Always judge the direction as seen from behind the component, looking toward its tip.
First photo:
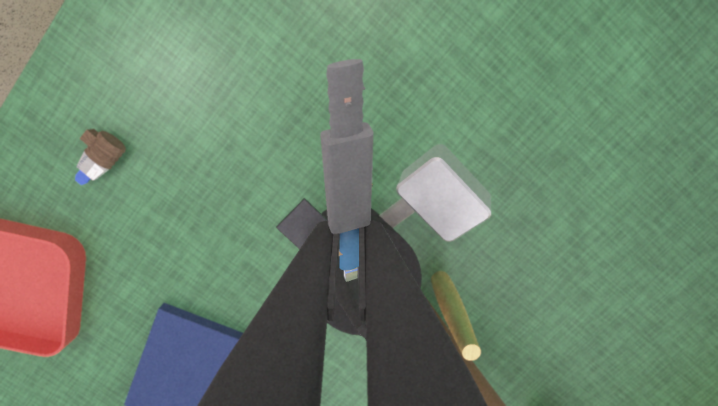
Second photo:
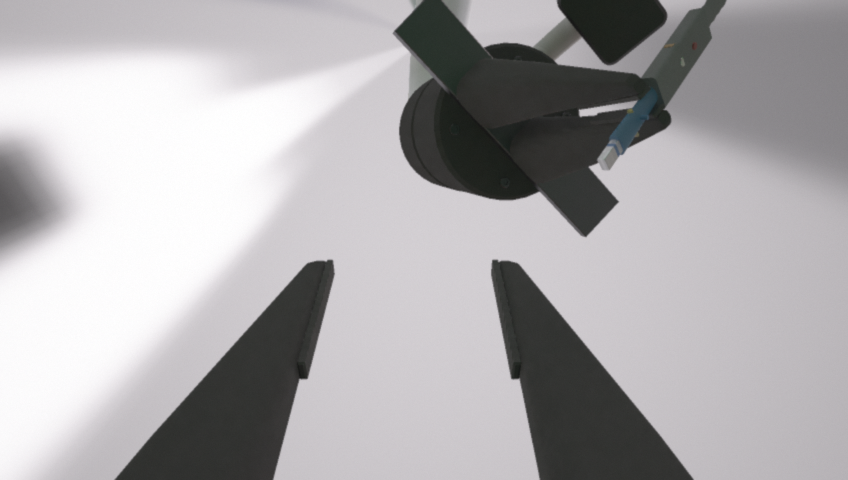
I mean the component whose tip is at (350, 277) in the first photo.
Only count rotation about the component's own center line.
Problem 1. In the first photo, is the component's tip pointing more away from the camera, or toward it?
Away
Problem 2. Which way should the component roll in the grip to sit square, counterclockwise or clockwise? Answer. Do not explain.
Clockwise
